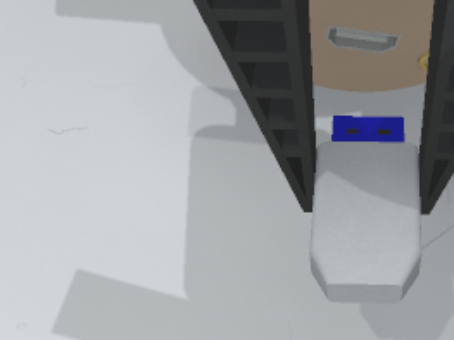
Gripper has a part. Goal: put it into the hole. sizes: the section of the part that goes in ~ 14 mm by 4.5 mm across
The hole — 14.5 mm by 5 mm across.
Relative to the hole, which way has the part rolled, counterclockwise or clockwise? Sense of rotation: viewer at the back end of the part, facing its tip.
Counterclockwise
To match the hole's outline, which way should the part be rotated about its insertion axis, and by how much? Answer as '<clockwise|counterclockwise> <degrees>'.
clockwise 14
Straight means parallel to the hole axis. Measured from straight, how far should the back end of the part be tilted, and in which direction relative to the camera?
11°, away from the camera
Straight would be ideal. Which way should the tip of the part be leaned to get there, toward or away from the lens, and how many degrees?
Toward the lens, 11°
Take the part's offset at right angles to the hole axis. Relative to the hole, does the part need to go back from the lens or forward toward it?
Back from the lens, 1 mm.
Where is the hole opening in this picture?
(361, 40)
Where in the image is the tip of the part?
(368, 123)
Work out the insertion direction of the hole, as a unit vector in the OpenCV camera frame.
[-0.03, -0.93, 0.37]
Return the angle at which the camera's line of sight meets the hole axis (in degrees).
51
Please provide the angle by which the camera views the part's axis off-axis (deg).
46
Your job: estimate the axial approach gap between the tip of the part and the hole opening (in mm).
21
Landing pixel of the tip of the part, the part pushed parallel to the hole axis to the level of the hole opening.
(364, 37)
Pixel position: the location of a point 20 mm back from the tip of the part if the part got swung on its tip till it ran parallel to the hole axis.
(372, 213)
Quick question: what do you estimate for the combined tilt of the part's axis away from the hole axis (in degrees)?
12
